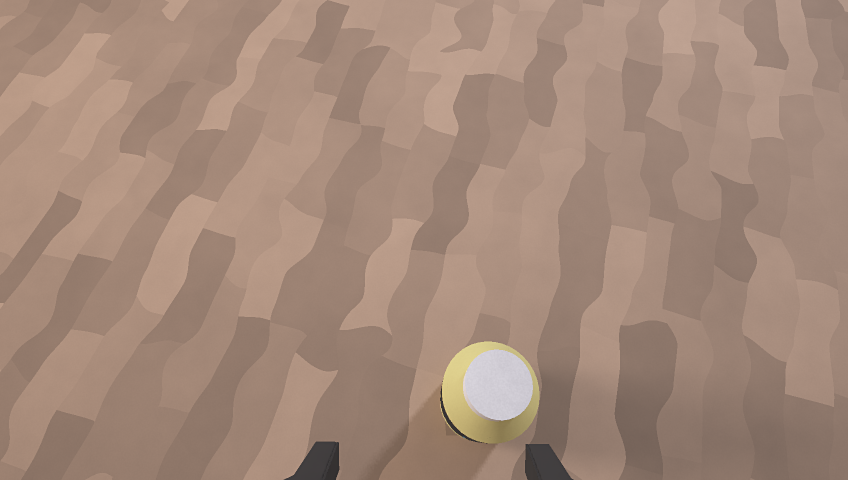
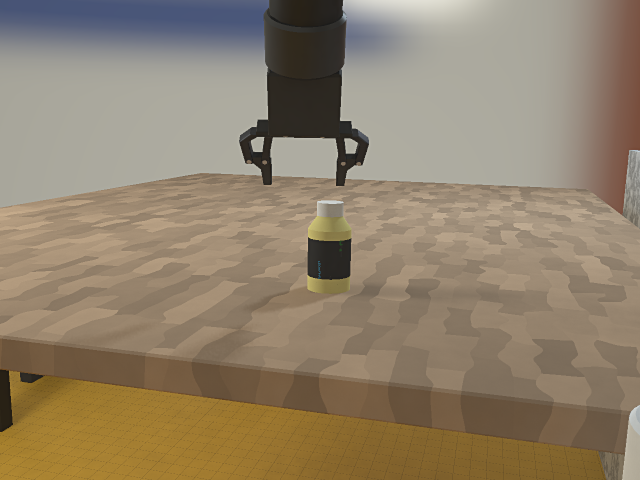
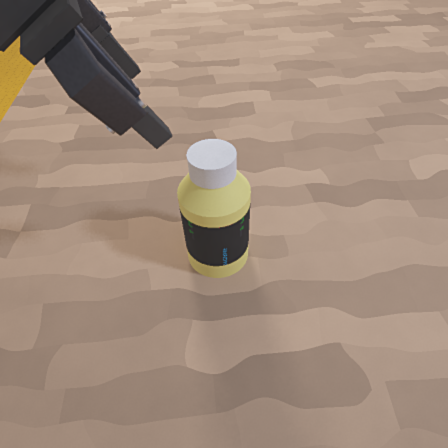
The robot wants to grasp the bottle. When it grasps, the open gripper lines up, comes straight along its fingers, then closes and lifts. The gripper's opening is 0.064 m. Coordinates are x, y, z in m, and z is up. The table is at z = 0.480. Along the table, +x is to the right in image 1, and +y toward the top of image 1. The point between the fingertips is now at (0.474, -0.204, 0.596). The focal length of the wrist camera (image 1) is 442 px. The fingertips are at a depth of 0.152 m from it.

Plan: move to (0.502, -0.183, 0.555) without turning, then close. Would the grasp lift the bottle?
Yes.
